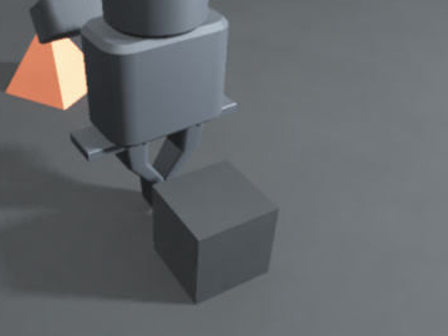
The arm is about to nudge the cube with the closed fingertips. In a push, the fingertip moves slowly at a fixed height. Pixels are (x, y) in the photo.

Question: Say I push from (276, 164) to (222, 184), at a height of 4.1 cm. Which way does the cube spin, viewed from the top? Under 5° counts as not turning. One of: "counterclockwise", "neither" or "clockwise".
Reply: counterclockwise
